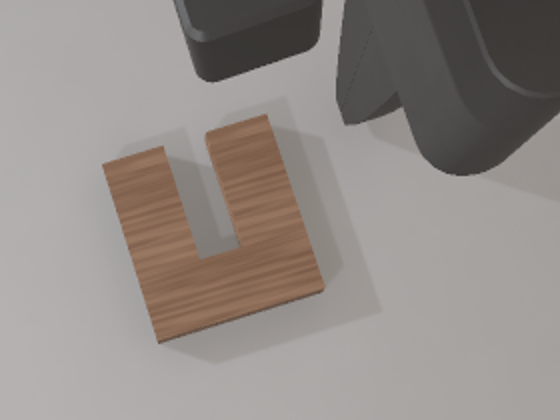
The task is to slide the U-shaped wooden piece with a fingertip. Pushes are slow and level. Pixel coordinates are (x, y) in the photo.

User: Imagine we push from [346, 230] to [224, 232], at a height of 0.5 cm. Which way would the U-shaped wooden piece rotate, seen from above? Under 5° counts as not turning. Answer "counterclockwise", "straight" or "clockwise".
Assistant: straight
